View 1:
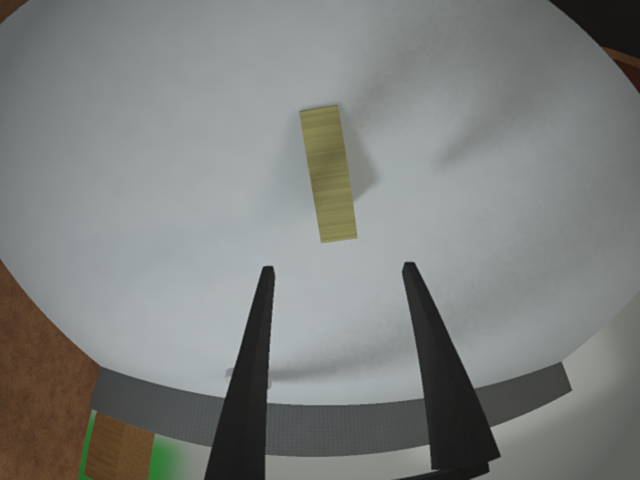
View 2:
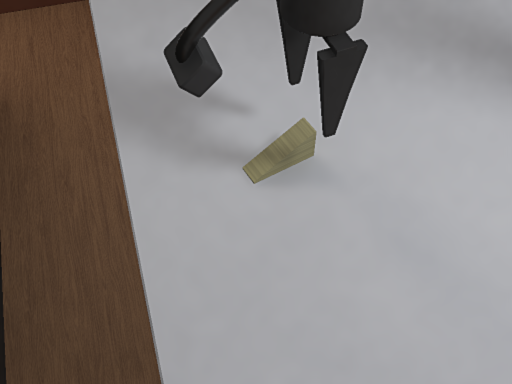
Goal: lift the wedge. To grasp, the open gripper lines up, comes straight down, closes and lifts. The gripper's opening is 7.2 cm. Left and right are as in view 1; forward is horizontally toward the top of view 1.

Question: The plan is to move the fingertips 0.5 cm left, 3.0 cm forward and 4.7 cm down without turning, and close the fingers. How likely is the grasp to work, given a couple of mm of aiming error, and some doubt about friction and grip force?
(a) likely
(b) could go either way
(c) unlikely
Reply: a
